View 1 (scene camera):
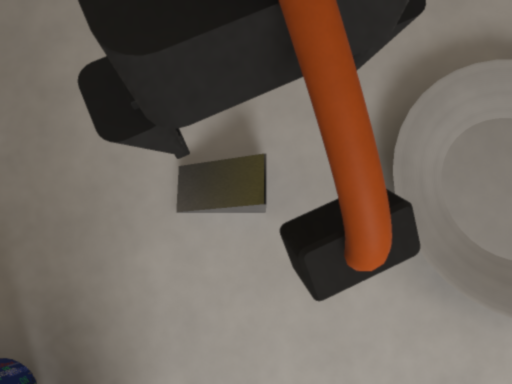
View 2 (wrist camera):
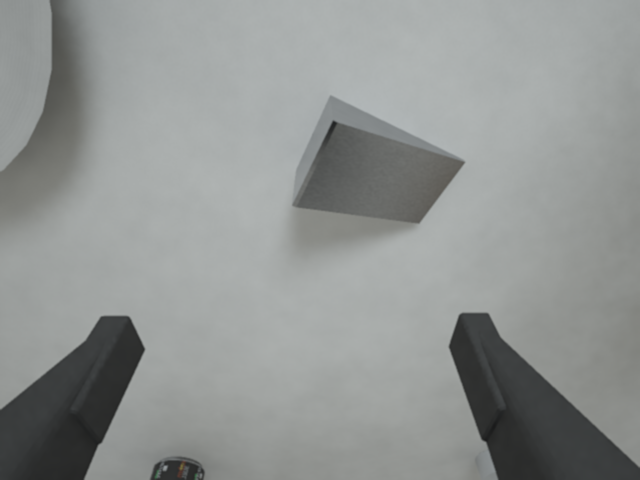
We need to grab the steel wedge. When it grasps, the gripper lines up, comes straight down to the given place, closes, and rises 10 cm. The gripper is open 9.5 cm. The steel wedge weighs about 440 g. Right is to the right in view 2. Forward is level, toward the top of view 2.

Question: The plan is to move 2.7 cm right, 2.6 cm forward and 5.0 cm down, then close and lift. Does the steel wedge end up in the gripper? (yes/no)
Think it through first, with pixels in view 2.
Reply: Open fingertips: [245, 180] and [499, 177]
Their height above the table: 4.4 cm
Way in: clear.
Between the pads: nothing. They close 1.0 cm short of it.
Answer: no
